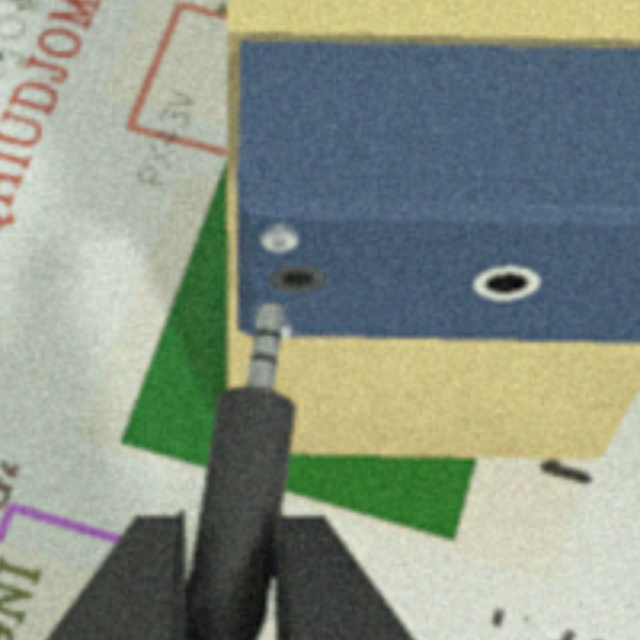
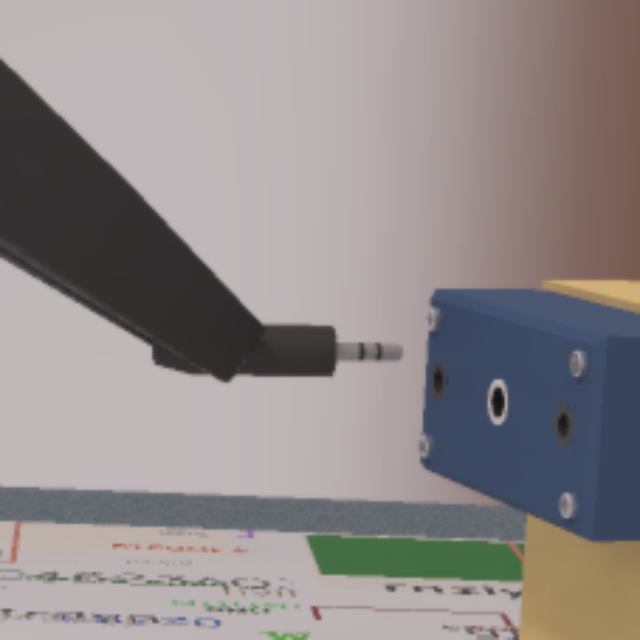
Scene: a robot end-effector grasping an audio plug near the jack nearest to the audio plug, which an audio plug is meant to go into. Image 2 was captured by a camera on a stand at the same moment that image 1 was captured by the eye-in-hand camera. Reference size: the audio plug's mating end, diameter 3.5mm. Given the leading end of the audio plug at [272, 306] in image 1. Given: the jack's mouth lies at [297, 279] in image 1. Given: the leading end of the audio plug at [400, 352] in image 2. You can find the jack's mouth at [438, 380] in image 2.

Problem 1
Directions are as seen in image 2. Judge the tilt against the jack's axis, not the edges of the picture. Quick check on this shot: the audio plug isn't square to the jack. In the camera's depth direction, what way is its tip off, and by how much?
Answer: Toward the camera, 7°

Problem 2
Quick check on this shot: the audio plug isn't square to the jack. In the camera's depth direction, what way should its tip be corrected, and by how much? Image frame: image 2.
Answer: Away from the camera, 7°

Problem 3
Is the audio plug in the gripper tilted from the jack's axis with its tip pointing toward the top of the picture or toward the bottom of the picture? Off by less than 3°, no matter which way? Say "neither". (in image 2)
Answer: neither

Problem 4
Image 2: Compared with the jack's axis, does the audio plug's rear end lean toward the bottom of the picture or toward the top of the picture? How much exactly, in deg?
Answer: 1° up

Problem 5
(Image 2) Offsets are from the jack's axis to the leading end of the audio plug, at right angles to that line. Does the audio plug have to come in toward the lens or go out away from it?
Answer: in

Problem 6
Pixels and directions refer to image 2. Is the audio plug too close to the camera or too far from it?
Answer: Too far

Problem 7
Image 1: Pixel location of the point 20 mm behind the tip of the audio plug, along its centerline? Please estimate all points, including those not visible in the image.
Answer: [250, 447]

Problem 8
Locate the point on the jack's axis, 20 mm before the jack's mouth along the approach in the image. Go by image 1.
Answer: [296, 415]

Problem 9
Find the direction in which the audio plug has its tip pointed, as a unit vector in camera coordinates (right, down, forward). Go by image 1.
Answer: [0.14, -0.90, 0.41]

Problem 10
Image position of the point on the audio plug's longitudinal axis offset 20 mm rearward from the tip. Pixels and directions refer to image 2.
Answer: [300, 350]

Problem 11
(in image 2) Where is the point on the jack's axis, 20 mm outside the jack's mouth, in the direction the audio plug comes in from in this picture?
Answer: [343, 380]

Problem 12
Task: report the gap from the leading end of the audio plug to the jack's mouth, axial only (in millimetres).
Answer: 7

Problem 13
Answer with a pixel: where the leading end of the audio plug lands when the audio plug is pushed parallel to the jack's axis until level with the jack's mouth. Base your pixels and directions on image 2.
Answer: [433, 352]

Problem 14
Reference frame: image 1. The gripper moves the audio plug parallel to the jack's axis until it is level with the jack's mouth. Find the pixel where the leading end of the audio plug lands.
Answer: [272, 259]
